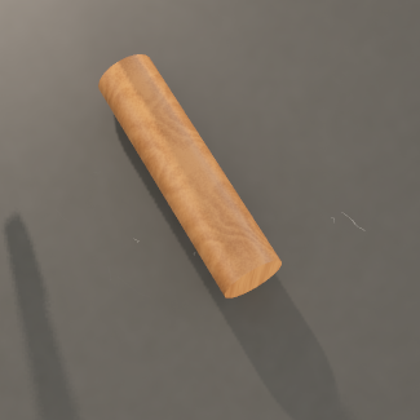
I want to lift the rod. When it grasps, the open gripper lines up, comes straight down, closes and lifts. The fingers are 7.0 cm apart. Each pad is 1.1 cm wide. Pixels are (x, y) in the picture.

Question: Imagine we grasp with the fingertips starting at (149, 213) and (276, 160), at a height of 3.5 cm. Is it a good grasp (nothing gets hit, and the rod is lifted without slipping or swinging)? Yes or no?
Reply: No
